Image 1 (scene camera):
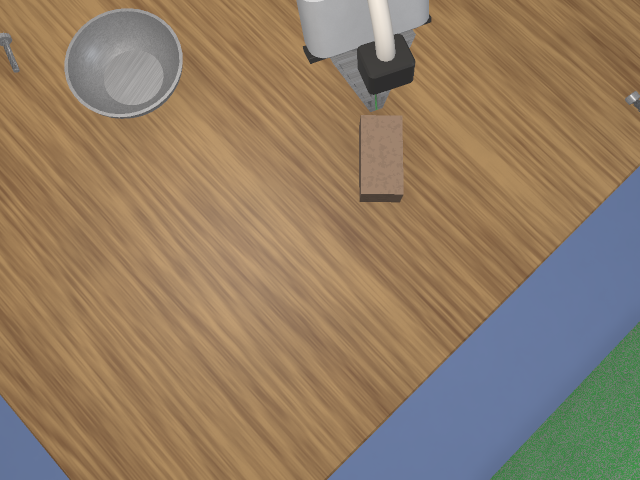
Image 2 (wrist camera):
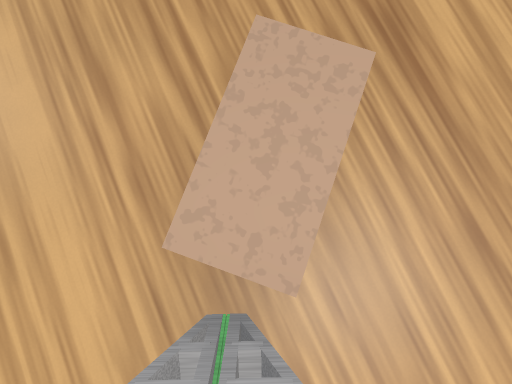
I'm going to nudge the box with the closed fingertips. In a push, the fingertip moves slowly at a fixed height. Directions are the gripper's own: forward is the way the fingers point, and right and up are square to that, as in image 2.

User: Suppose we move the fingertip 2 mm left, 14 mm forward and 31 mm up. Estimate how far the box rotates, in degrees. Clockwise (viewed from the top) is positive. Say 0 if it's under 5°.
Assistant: 10

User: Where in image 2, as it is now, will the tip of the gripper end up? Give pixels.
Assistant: (221, 222)

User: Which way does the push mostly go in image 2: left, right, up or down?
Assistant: up

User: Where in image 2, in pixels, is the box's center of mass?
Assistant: (272, 158)

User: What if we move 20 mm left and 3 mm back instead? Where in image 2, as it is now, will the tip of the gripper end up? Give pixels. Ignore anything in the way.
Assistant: (160, 338)
